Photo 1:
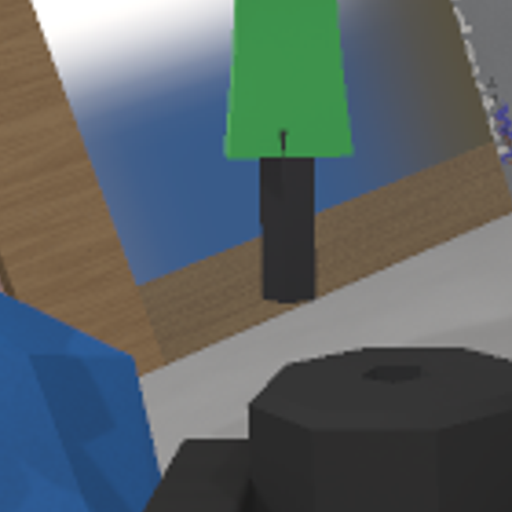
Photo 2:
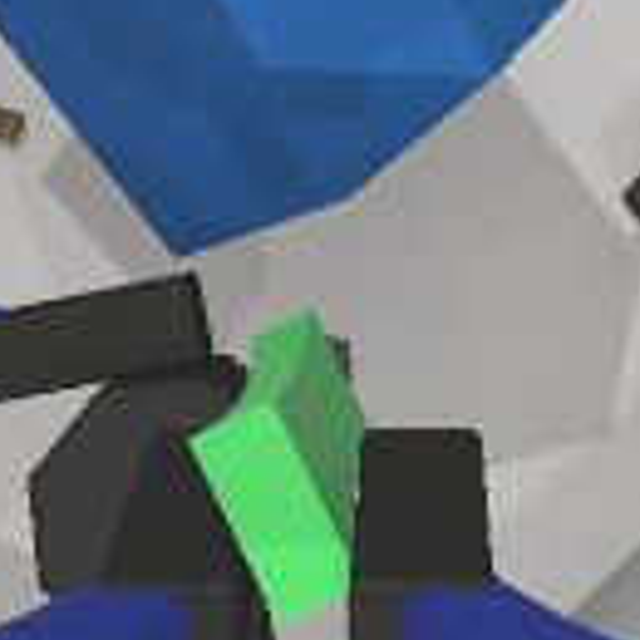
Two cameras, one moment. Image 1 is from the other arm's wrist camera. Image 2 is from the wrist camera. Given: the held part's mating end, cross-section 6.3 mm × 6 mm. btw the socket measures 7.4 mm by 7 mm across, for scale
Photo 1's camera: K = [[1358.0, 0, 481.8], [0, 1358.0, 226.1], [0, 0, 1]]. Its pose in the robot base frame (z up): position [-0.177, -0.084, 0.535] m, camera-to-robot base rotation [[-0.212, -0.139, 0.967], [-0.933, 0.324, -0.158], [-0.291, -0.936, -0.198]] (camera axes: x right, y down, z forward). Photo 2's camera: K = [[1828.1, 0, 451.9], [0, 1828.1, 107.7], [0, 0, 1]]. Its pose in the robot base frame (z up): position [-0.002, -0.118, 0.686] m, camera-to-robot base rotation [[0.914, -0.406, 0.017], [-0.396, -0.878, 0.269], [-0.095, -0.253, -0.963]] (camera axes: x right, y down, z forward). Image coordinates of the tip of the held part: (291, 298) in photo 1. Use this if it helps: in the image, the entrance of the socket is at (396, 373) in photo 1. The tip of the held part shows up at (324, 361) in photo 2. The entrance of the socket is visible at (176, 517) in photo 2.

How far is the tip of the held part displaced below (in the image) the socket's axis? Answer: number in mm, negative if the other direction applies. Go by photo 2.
-16.6
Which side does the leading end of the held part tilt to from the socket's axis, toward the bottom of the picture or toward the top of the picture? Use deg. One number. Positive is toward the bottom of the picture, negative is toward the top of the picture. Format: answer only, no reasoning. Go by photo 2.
-2
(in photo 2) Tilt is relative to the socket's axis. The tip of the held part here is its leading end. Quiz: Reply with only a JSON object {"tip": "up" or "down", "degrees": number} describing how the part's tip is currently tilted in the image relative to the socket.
{"tip": "up", "degrees": 2}
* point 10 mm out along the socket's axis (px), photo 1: (392, 277)
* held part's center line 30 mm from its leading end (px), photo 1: (285, 36)
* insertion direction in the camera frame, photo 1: [0.02, 0.99, 0.15]
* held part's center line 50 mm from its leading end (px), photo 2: (289, 472)
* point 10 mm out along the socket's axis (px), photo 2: (162, 539)
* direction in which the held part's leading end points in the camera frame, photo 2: [-0.02, -0.02, 1.00]
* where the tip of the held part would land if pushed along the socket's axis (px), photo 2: (327, 355)
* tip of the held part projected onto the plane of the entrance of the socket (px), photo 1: (292, 335)
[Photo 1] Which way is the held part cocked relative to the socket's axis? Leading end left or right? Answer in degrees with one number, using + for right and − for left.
-2
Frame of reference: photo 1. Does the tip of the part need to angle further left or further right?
Further right
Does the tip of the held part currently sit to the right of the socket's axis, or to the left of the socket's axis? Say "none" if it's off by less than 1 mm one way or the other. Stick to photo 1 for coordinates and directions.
left
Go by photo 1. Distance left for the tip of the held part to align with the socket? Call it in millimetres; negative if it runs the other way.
-11.0
